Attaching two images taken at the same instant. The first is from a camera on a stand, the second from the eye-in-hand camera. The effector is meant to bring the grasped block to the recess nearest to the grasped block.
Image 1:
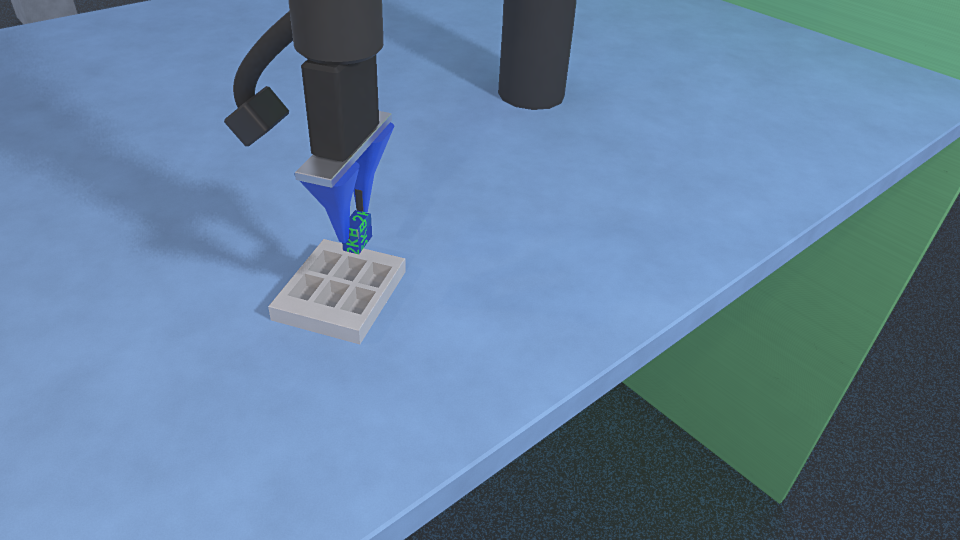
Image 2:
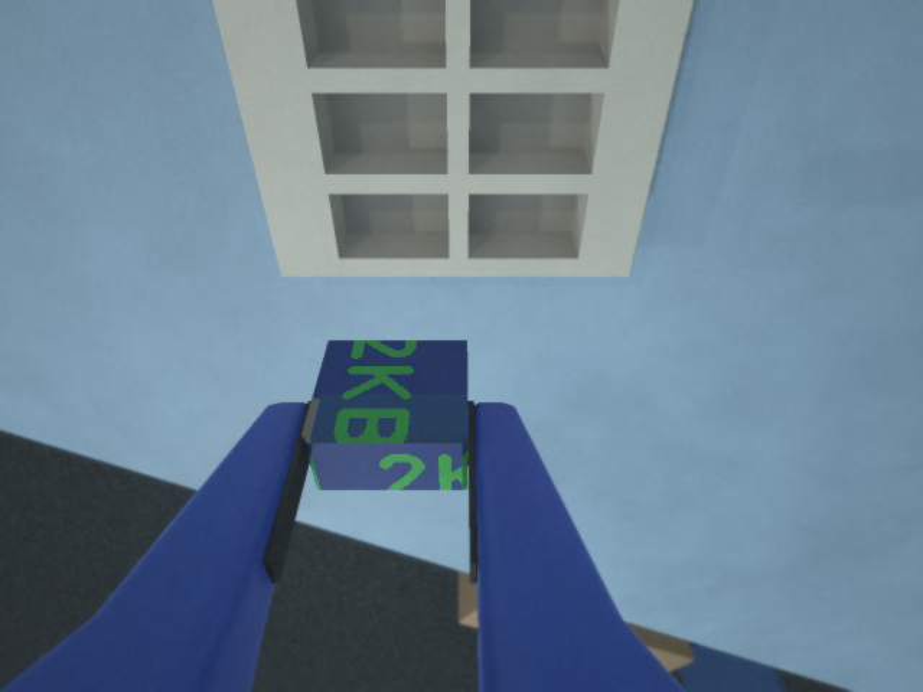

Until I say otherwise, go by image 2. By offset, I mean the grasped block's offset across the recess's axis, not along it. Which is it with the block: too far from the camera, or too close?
Too close to the camera, 1.5 mm.

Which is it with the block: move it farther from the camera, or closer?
Move it farther from the camera, 1.5 mm.
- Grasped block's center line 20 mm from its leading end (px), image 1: x=356, y=221
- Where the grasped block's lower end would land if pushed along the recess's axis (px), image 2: x=417, y=227
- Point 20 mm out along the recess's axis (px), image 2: x=382, y=274
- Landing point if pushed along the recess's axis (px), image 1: x=361, y=294
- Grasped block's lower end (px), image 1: x=357, y=244
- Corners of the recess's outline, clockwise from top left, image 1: x=355, y=286, x=376, y=291, x=361, y=314, x=339, y=309
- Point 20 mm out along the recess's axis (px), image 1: x=356, y=279
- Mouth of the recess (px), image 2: x=391, y=227

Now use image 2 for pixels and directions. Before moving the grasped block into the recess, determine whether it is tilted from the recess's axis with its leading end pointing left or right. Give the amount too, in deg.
0°
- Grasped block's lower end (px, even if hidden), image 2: x=401, y=364
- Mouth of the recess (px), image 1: x=358, y=300
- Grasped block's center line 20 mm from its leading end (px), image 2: x=389, y=459

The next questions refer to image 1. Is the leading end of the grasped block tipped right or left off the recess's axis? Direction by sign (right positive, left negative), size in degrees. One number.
0
